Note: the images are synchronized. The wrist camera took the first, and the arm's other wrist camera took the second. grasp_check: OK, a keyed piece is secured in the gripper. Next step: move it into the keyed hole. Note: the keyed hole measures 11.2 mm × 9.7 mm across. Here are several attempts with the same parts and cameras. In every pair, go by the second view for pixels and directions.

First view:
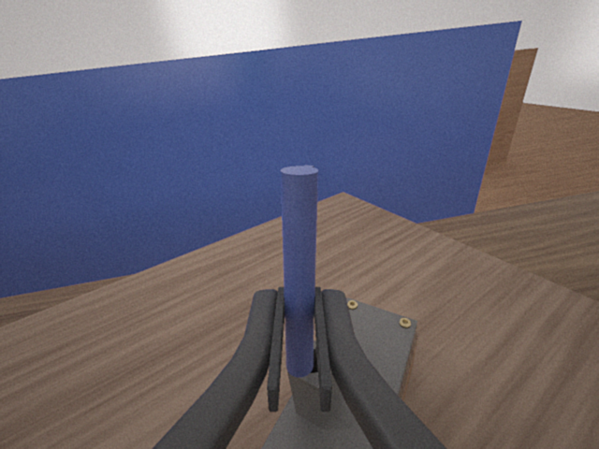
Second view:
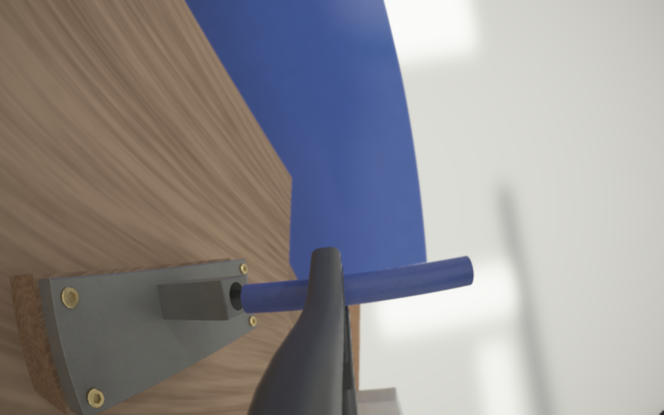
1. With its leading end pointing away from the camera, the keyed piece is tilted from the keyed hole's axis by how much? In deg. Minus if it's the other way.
-9

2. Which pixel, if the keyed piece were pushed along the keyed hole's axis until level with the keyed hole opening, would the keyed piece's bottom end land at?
[224, 300]

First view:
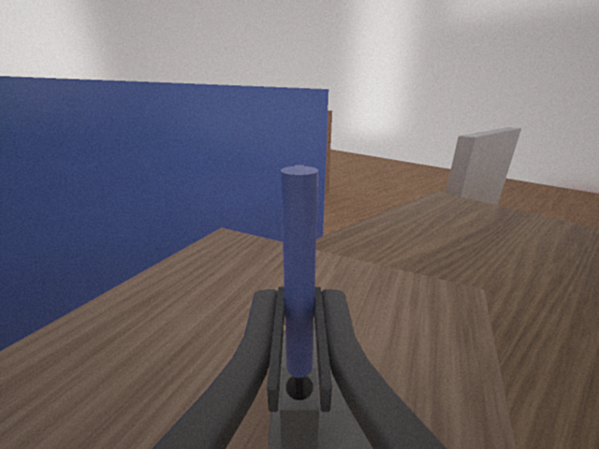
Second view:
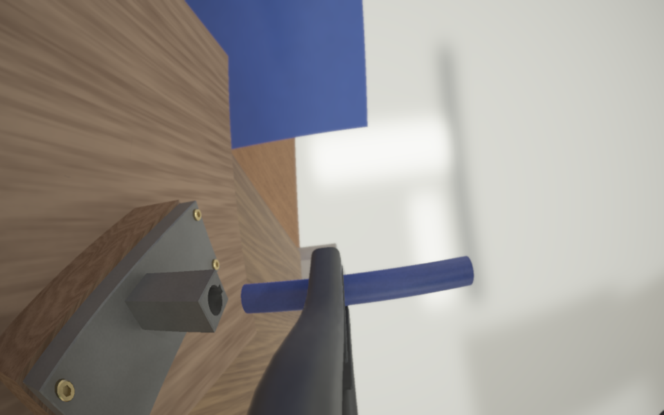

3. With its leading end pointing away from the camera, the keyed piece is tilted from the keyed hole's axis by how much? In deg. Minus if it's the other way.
0

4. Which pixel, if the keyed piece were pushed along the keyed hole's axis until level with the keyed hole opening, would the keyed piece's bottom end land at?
[215, 300]

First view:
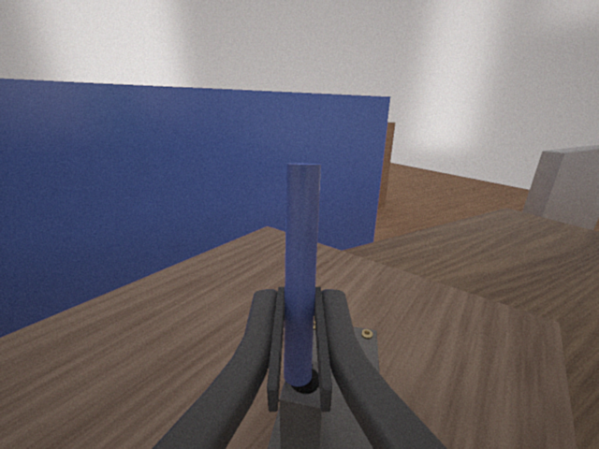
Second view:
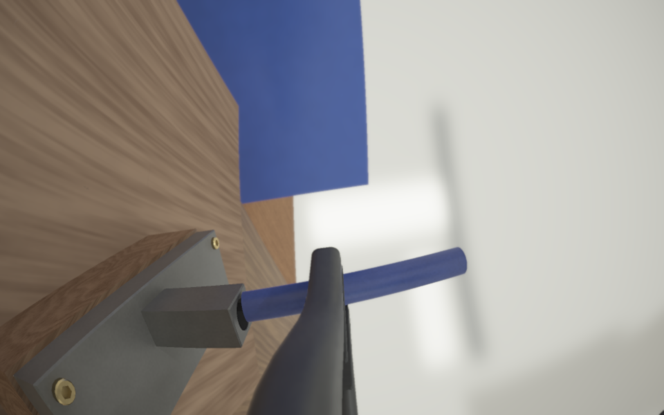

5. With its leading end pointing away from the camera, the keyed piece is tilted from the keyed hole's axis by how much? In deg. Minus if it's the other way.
-6

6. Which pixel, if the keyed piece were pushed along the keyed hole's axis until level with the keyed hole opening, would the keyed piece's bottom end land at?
[240, 307]

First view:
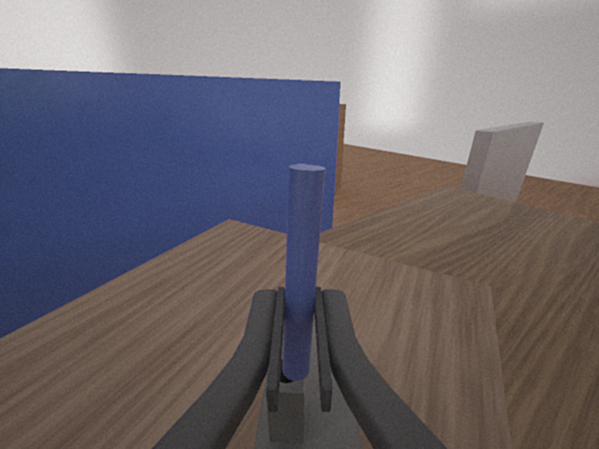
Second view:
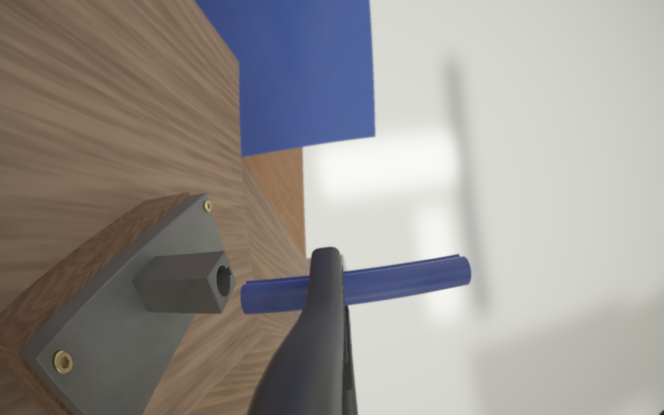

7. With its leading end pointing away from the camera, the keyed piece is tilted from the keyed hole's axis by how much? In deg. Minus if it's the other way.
-5

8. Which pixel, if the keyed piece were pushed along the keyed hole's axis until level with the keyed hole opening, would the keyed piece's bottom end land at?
[222, 300]
